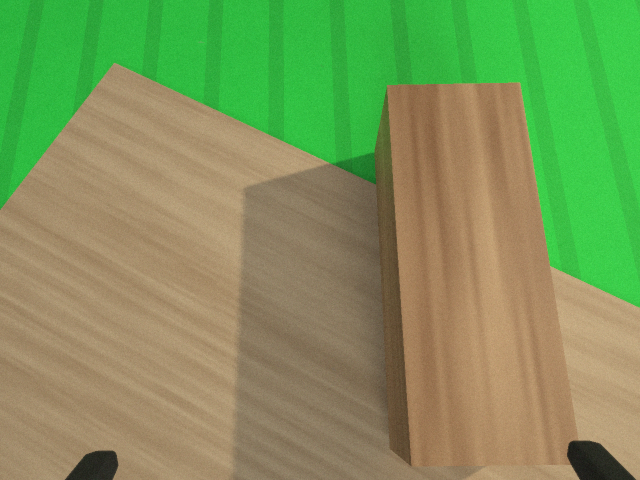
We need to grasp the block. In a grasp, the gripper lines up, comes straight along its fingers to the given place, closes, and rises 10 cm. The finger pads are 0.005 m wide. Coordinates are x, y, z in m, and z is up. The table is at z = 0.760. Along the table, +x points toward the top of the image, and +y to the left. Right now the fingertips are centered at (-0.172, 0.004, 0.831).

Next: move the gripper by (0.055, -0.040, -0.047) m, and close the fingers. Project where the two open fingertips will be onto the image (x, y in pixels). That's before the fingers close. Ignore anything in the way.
(320, 259) and (596, 252)

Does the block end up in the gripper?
Yes.
